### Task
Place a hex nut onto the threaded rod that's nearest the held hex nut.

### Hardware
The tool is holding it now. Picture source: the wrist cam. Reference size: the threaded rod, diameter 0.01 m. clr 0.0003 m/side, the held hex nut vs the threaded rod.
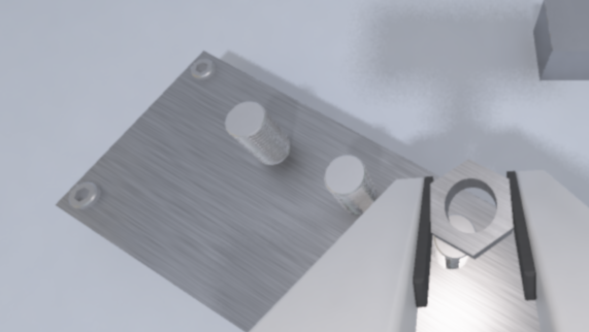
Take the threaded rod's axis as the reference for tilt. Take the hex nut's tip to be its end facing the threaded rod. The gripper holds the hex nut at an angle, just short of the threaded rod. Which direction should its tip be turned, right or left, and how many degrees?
Left, 6.5 degrees
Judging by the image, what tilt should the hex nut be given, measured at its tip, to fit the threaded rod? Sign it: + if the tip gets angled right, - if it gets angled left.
-6.5°
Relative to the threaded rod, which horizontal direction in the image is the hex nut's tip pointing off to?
Right
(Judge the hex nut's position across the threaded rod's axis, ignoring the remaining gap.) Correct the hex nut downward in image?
Yes
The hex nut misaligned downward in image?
No
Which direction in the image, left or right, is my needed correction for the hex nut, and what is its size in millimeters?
Left, 3.4 mm
